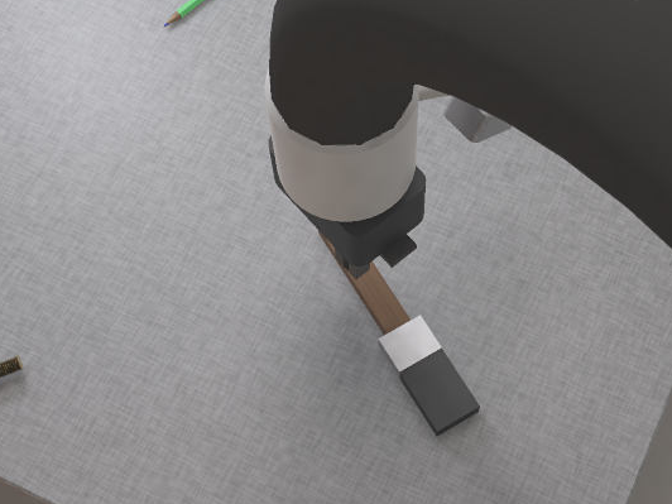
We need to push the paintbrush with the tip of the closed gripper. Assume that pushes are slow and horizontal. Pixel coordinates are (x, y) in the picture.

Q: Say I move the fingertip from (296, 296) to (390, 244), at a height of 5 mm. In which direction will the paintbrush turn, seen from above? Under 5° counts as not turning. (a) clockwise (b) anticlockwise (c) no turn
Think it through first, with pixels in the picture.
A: In the picture, it goes mostly right.
The center of mass is at (397, 327).
The push's line passes above the center of mass.
Pushing right, above the center of mass, turns it clockwise.
Answer: a
